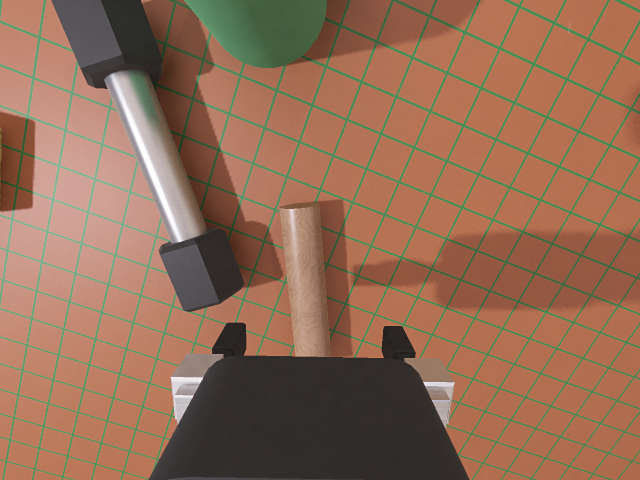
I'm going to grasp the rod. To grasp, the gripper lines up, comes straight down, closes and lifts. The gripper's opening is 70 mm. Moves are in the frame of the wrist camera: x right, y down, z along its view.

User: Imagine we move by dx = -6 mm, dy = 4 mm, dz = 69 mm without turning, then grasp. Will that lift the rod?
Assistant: Yes.

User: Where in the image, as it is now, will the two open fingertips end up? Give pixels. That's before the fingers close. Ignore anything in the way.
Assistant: (260, 312) and (355, 314)

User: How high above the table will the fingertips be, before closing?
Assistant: 13 mm

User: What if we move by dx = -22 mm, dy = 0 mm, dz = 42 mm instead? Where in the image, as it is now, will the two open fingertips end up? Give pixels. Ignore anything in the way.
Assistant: (228, 316) and (336, 318)

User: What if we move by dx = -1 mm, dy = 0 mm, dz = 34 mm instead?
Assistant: (257, 319) and (369, 321)

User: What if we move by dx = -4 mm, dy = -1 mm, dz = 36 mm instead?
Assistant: (253, 316) and (364, 319)
